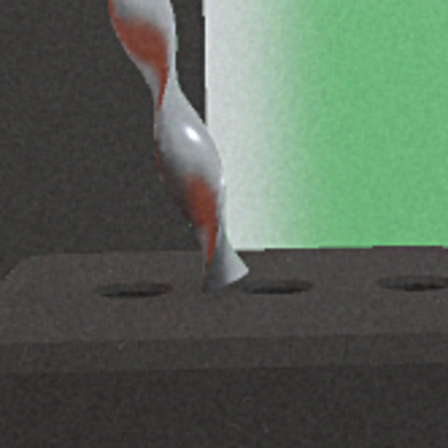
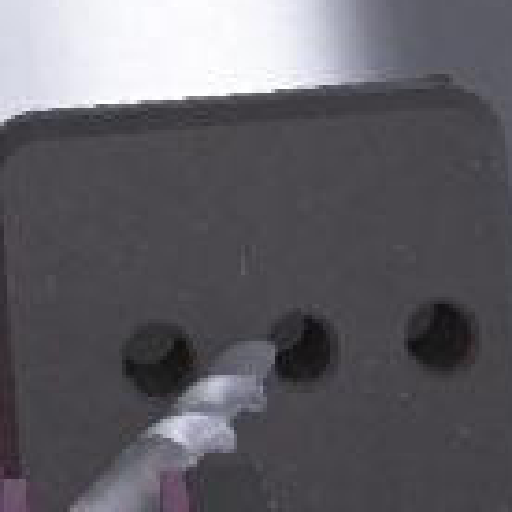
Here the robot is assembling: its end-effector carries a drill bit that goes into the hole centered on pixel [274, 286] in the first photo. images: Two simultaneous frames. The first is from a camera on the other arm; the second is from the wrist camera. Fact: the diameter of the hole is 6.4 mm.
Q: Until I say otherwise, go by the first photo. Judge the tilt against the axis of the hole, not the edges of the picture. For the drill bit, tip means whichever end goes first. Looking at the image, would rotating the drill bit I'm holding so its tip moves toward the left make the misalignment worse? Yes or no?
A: No
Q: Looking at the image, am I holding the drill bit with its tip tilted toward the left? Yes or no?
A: No
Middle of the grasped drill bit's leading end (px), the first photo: (226, 281)
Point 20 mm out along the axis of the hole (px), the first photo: (269, 76)
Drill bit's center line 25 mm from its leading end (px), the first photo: (146, 30)
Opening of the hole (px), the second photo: (299, 351)
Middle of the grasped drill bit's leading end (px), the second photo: (253, 368)
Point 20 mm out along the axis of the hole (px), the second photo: (333, 393)
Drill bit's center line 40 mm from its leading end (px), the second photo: (159, 476)
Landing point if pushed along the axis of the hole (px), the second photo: (252, 367)
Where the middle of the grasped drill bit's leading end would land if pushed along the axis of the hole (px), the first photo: (226, 289)
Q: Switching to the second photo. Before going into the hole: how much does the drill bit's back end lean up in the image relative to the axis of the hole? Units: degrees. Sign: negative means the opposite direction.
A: -1
